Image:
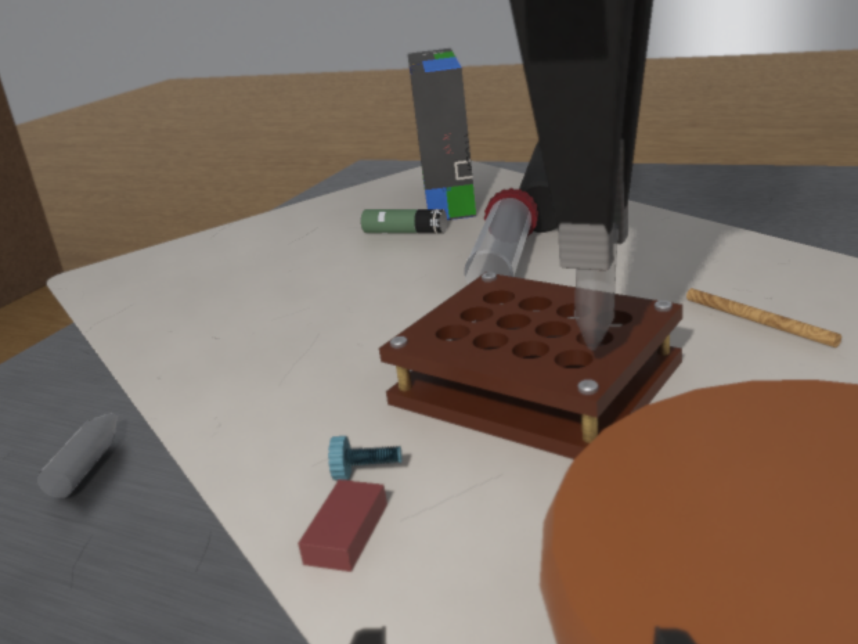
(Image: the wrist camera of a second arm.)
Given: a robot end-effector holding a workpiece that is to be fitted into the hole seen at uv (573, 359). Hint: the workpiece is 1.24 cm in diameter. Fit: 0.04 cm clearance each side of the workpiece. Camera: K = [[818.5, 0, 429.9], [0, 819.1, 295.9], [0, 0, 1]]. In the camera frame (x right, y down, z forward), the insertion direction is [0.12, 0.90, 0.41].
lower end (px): (592, 348)
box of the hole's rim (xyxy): [554, 349, 593, 368]
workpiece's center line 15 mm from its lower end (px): (594, 305)
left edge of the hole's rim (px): (554, 359)
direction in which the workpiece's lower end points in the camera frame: [0.03, 0.93, 0.36]
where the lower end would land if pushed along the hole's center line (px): (593, 368)
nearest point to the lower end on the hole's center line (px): (572, 339)
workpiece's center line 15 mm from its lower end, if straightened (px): (590, 307)
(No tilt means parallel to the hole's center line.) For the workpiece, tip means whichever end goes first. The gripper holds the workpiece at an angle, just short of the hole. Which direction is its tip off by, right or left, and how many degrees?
Left, 4.3 degrees
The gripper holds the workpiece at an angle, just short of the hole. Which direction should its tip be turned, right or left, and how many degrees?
Right, 4.3 degrees
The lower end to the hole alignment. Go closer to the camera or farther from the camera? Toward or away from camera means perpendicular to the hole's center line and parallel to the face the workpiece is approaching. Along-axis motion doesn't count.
farther
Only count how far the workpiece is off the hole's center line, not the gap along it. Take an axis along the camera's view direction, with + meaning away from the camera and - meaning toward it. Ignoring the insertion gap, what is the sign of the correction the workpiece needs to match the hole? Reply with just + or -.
+
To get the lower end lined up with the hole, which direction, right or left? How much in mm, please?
6 mm left
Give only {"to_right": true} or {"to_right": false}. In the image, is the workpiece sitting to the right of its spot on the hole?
{"to_right": true}
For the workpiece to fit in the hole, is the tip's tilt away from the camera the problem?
No
